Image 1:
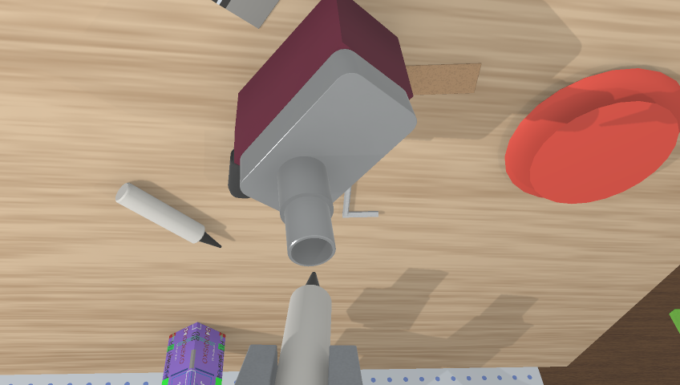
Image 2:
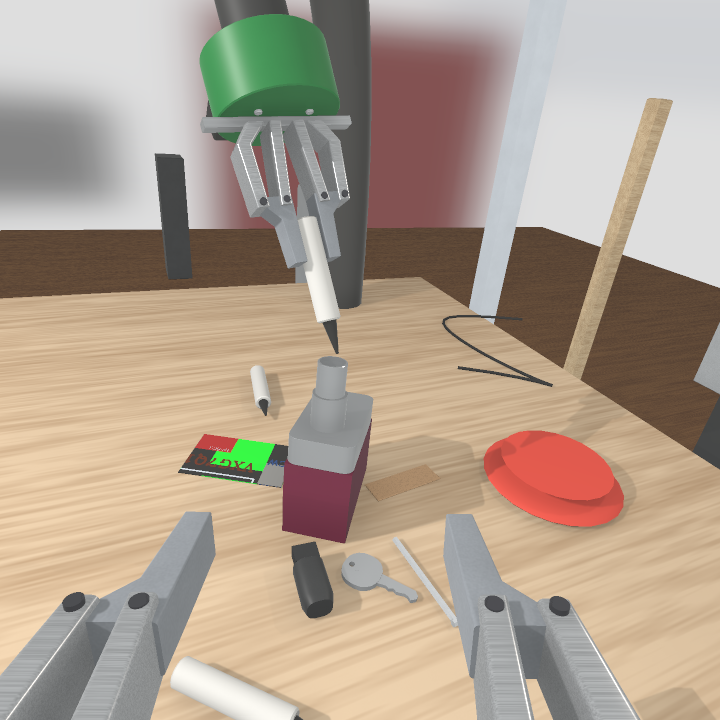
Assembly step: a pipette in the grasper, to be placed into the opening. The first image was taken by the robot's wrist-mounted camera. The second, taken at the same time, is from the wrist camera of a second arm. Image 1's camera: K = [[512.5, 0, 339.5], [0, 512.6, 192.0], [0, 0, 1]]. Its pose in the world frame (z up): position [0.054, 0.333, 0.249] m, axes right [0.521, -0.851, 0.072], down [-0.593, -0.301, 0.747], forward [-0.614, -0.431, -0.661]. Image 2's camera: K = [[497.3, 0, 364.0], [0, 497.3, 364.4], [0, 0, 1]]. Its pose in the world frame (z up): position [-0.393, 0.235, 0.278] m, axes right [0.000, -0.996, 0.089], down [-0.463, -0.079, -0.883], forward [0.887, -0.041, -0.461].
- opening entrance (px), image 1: x=311, y=251
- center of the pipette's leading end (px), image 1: x=313, y=273
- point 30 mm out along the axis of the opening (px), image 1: x=319, y=313
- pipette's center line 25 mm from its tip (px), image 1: x=310, y=306
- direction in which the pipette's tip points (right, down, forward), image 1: [0.00, -0.32, 0.95]
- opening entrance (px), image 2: x=332, y=361
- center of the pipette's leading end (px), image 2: x=337, y=353
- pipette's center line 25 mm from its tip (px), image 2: x=328, y=316
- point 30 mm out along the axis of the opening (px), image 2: x=336, y=318
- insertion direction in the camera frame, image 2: [-0.11, 0.92, 0.37]
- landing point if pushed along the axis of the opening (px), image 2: x=336, y=364
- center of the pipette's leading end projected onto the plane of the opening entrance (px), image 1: x=312, y=259

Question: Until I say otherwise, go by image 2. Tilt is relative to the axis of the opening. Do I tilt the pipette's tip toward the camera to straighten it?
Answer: No.

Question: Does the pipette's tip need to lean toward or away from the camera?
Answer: It needs to lean away from the camera.

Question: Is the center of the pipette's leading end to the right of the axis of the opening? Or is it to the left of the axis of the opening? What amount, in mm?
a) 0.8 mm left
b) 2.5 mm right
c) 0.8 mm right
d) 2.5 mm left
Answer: b

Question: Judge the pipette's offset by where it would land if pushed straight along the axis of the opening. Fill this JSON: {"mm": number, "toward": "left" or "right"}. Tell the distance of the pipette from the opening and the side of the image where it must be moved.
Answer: {"mm": 2.5, "toward": "left"}

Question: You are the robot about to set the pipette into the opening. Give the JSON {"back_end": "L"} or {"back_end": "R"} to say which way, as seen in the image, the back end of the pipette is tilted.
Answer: {"back_end": "L"}

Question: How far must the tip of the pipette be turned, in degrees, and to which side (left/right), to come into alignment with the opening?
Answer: 18.9 degrees, left

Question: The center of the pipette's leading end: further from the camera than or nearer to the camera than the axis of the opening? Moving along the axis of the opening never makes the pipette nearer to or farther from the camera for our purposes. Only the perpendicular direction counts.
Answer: nearer

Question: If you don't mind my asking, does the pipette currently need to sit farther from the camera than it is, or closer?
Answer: farther

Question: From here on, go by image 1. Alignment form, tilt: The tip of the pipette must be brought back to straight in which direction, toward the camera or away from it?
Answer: The tip must be brought back 25.9° toward the camera.
